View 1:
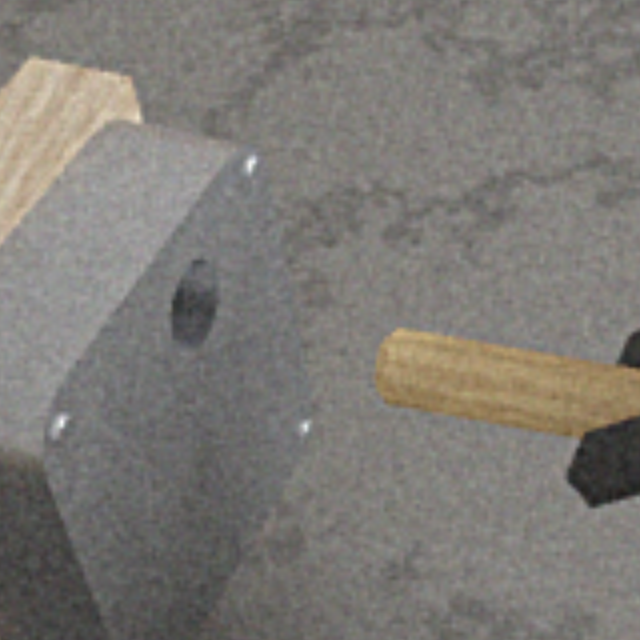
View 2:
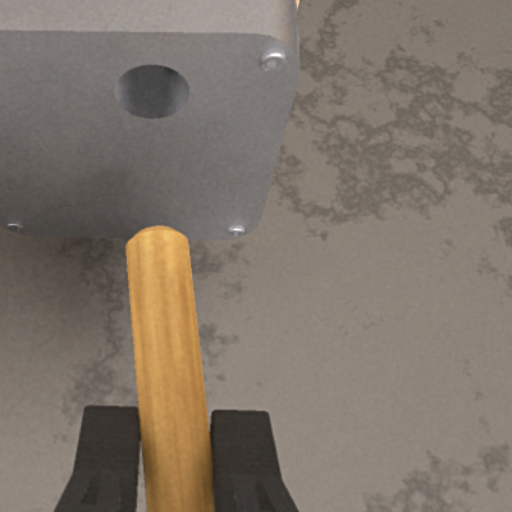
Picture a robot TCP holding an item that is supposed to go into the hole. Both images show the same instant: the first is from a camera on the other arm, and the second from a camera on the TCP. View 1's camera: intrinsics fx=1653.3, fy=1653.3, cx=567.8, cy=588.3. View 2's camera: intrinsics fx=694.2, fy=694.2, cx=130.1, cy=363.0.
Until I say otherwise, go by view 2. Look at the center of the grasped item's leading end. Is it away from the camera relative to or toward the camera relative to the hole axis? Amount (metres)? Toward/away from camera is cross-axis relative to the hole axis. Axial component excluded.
0.0046 m away
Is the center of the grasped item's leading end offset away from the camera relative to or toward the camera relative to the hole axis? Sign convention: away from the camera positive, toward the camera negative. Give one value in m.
0.0046
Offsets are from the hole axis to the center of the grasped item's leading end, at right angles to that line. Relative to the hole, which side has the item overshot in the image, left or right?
Right
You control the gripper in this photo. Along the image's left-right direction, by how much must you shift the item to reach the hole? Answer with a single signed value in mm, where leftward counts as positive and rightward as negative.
+1.7 mm
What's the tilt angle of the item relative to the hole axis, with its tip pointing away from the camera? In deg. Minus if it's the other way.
-2
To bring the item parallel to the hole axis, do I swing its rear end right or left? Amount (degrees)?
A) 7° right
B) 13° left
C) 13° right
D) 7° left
D
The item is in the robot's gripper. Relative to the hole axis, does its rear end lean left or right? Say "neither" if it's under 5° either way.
right
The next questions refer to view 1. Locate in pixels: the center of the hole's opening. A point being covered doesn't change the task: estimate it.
[195, 307]
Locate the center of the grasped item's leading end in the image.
[382, 364]
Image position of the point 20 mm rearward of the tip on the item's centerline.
[514, 387]
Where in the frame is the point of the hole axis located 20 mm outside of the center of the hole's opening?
[318, 335]
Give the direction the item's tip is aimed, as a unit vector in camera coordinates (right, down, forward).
[-0.98, -0.19, 0.11]
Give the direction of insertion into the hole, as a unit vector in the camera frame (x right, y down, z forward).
[-0.95, -0.24, 0.21]
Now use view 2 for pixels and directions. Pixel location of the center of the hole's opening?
[152, 93]
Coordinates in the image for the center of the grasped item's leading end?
[156, 236]
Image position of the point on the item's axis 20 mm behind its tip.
[165, 338]
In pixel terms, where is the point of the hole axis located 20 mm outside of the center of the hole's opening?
[148, 180]
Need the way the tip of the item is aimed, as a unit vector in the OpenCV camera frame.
[-0.07, -0.95, 0.32]
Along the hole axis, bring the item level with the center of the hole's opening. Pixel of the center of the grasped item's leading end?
[160, 109]
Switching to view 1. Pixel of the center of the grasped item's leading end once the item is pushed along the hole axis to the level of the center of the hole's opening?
[205, 323]
